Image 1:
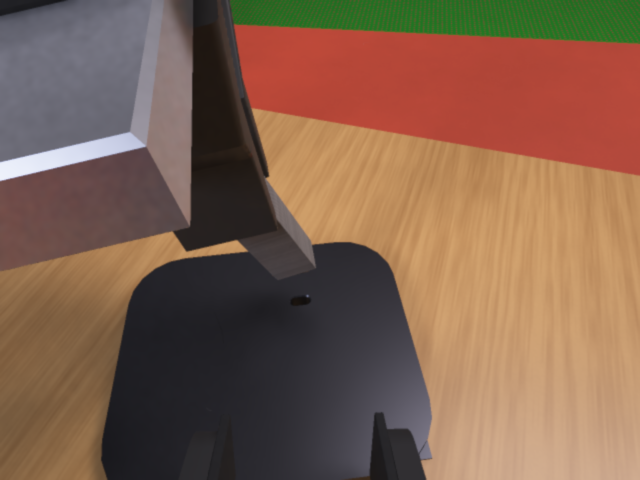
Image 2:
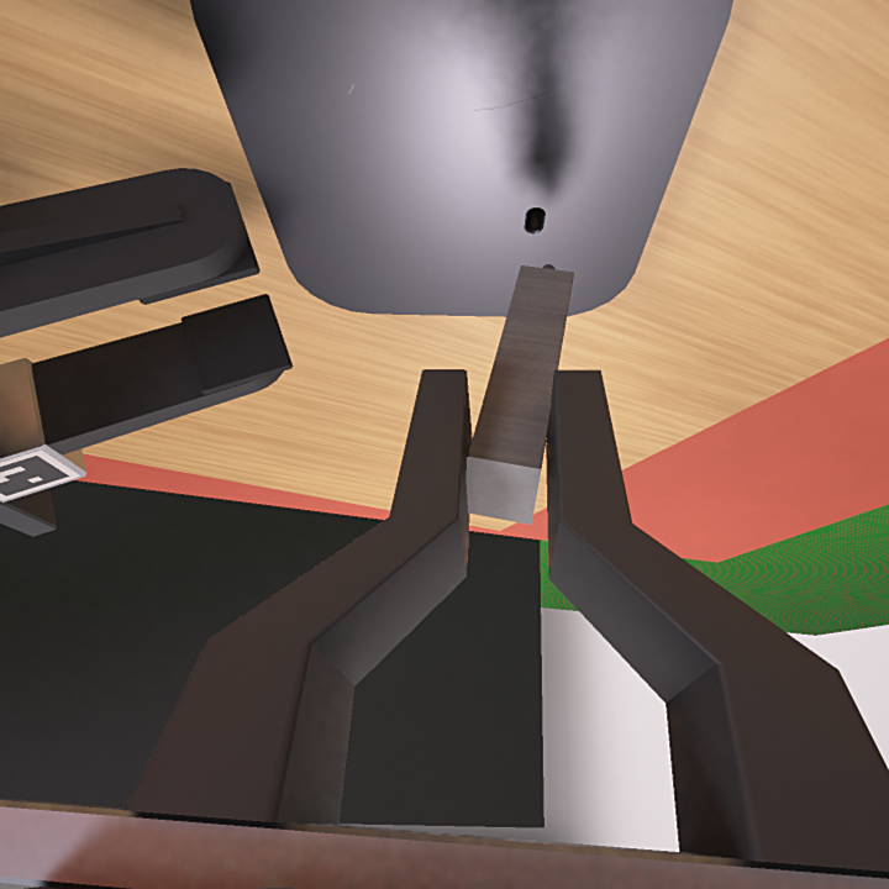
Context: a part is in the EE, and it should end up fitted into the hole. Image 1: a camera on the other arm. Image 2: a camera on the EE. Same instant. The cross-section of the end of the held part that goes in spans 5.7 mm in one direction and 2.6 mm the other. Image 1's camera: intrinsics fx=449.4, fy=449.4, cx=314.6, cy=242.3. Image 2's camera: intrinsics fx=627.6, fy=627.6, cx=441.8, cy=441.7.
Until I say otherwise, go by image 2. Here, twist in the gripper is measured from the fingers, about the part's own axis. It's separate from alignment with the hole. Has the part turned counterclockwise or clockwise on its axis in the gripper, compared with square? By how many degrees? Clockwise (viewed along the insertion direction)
Clockwise, 4°
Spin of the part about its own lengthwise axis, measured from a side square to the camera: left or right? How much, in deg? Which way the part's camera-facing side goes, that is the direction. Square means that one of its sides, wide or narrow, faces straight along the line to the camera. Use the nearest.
Left, 4°
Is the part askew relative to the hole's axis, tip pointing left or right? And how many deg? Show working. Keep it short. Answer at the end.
Tip at (547, 277)
50 mm back along its center line: (502, 483)
If it were straight, that would be at (554, 544)
The difference has a component of 47.8 px left
At about 7.22 px/mm, that's 47.8 / 7.22 = 6.6 mm
Its back end leans asin(6.6 / 50) = 8° that way, so its tip points right
Answer: Right, 8°
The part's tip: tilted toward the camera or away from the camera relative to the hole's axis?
Away
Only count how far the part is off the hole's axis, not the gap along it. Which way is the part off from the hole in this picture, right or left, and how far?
Right, 2.2 mm
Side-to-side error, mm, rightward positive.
2.2 mm
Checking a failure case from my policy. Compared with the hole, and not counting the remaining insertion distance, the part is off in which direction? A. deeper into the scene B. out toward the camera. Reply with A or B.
A
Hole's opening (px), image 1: (300, 300)
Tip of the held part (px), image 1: (302, 269)
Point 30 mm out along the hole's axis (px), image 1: (293, 234)
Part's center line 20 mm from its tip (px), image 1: (274, 237)
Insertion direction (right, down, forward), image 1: [0.03, 0.66, 0.75]
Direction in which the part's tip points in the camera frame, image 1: [0.32, 0.46, 0.83]
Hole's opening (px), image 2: (534, 220)
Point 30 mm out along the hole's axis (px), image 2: (536, 356)
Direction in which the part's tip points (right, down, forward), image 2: [0.23, -0.71, 0.67]
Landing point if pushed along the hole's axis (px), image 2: (546, 227)
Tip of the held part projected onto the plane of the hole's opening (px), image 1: (304, 293)
